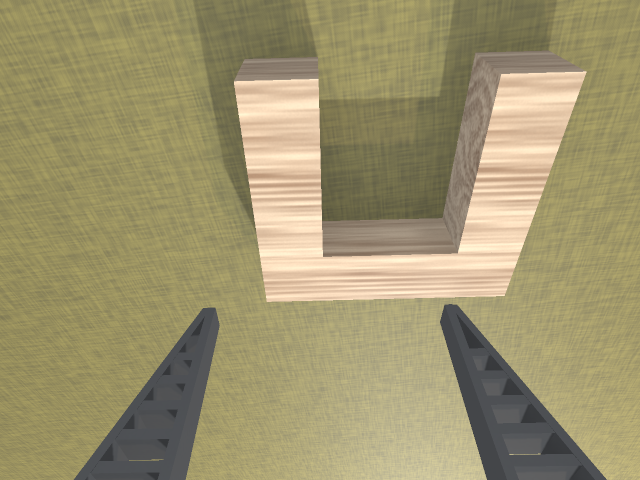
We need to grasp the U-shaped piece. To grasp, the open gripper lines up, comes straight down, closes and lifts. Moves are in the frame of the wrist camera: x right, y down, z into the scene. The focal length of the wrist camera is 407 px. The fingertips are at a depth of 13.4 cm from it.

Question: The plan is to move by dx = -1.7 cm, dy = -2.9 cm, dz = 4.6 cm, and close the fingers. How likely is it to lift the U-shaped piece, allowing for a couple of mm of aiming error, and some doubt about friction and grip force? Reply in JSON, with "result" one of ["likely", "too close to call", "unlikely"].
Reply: {"result": "too close to call"}

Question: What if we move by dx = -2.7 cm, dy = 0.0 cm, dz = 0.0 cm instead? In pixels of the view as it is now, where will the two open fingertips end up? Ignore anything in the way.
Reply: [134, 316] and [359, 313]

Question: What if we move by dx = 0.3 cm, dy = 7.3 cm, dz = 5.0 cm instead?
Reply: [251, 457] and [415, 454]

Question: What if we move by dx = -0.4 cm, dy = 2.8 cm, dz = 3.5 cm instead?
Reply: [228, 369] and [406, 366]

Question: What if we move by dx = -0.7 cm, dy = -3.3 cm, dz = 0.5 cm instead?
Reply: [201, 216] and [418, 213]

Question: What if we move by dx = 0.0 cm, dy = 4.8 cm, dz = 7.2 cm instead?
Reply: [253, 384] and [399, 381]

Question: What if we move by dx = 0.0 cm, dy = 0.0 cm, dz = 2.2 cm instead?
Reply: [232, 305] and [424, 302]

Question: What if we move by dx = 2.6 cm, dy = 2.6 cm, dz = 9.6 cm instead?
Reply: [305, 330] and [436, 328]
